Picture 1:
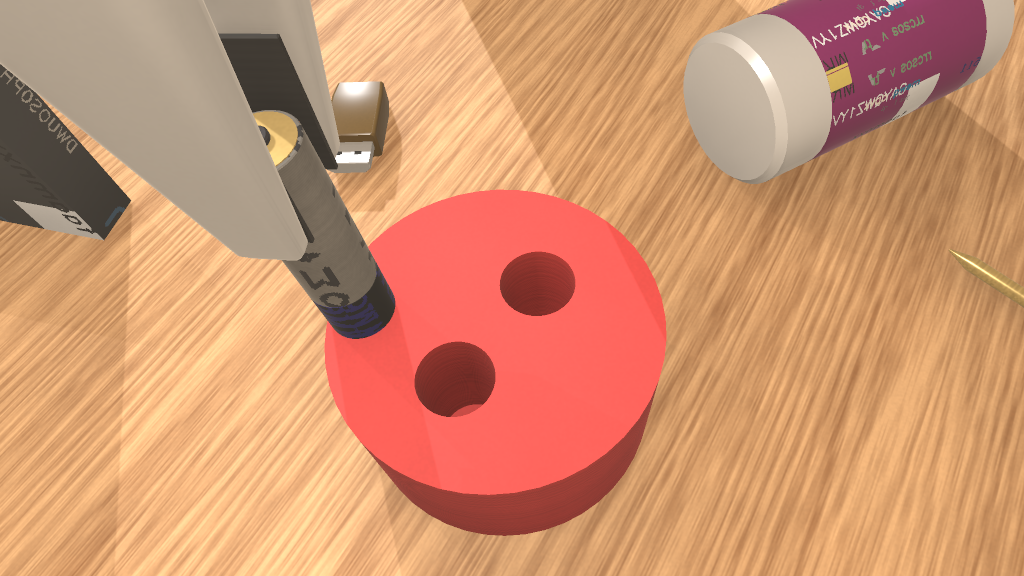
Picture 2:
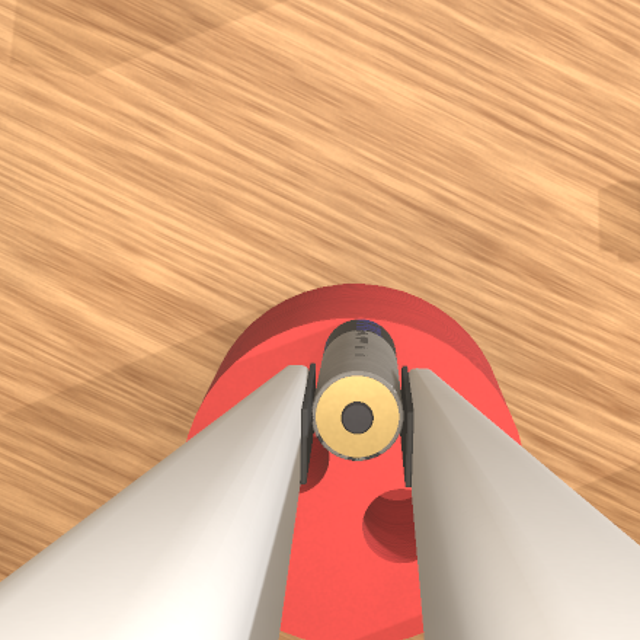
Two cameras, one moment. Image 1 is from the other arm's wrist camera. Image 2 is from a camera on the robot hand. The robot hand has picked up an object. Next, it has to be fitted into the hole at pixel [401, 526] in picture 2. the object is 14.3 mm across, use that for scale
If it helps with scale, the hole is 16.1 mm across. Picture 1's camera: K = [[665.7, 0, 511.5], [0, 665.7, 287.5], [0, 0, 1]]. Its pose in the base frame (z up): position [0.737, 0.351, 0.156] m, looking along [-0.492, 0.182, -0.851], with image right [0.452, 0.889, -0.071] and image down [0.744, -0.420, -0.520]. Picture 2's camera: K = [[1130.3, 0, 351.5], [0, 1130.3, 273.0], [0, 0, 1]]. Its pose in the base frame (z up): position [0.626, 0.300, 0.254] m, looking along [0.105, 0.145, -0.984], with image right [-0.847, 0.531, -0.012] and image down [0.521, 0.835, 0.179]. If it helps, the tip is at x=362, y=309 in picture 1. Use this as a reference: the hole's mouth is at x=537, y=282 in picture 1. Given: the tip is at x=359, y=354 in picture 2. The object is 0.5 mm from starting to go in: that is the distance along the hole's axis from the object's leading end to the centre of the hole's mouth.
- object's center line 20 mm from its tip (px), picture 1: x=328, y=256
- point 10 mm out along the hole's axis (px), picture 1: x=535, y=256
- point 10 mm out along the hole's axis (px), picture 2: x=403, y=546
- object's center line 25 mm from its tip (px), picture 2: x=358, y=381
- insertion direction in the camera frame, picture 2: [0.01, -0.18, 0.98]
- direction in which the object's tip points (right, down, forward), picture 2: [0.01, -0.12, 0.99]
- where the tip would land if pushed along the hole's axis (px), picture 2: x=359, y=353
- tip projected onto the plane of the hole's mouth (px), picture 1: x=363, y=310
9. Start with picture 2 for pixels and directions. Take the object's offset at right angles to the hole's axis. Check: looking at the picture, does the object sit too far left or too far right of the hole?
Too far left
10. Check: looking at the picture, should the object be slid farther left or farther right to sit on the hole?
Farther right
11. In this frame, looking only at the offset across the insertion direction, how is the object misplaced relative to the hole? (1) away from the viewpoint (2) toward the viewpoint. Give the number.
2
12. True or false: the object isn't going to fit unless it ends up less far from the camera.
False
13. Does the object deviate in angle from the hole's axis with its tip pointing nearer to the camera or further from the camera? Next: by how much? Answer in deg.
3 deg further
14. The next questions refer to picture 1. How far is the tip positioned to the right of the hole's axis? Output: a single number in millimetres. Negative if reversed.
-37
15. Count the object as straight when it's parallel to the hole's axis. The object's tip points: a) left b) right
b
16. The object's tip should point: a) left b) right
a
